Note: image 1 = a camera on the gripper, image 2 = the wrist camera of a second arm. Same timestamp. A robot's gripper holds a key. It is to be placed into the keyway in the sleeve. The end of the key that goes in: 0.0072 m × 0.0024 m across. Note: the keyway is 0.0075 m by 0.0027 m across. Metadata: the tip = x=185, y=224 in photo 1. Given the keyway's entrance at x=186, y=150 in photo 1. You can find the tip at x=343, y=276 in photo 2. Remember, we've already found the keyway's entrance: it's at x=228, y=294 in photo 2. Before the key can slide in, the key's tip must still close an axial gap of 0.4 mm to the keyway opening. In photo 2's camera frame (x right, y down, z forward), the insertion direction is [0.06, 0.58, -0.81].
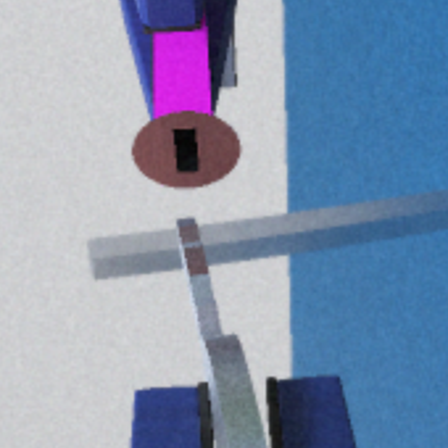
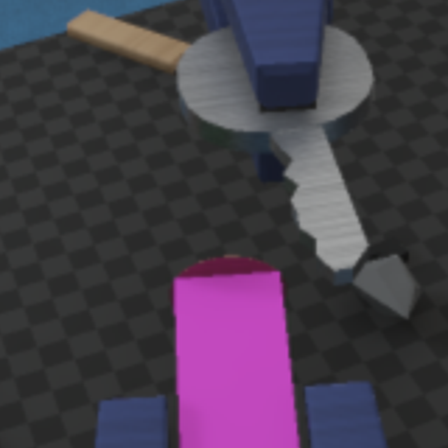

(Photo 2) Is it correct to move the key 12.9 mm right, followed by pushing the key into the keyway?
Not yet. That move goes the wrong way. Swing the key's back end 7 deg right and 7 deg toward the camera, pivoting on its tip. Move the key 12.9 mm left. Then push it straight in.

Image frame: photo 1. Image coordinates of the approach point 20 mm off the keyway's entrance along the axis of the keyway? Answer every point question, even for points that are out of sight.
x=191, y=279

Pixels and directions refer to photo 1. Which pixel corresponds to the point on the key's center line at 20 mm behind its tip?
x=211, y=335

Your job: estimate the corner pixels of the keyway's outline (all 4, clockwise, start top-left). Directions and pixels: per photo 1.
x=172, y=129, x=195, y=127, x=199, y=171, x=177, y=173

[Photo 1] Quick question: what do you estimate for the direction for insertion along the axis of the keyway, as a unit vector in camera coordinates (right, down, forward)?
[-0.08, -0.58, 0.81]

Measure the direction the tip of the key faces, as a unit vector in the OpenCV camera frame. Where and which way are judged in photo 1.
[-0.20, -0.47, 0.86]

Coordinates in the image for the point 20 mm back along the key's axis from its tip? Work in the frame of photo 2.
x=304, y=166

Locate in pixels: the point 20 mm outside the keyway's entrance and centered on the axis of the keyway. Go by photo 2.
x=219, y=165

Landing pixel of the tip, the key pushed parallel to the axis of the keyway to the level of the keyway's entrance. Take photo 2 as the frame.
x=343, y=279

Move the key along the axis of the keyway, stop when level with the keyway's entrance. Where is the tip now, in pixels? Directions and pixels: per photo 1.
x=185, y=222
